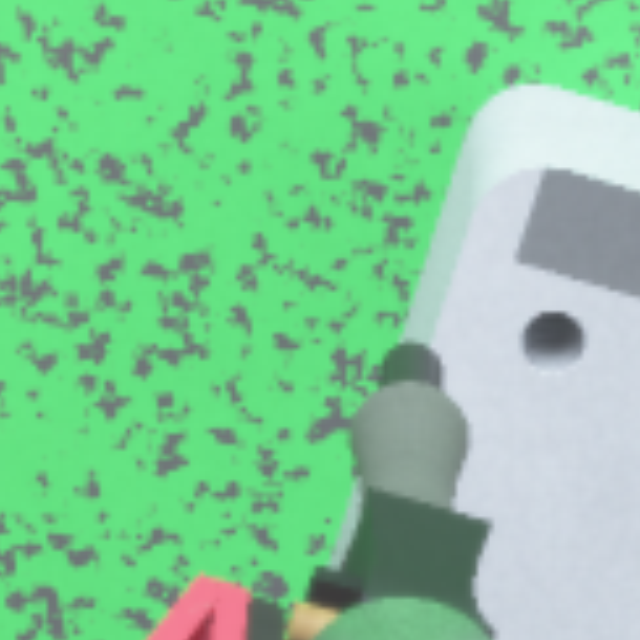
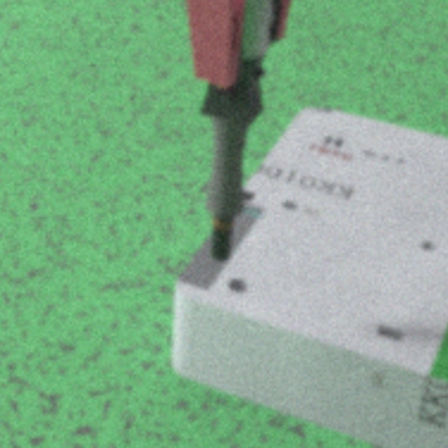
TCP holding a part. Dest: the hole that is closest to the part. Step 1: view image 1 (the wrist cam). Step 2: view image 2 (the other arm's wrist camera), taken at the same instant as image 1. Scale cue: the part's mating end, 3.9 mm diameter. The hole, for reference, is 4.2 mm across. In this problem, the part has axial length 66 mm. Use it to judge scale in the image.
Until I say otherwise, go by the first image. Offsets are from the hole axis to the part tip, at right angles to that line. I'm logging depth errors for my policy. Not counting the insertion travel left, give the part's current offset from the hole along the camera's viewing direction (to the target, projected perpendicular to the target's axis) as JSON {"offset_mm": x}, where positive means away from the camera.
{"offset_mm": -3.8}
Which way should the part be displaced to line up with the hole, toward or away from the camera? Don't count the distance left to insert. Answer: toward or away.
away
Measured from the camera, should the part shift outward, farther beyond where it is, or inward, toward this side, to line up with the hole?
Outward
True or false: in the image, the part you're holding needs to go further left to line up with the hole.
False
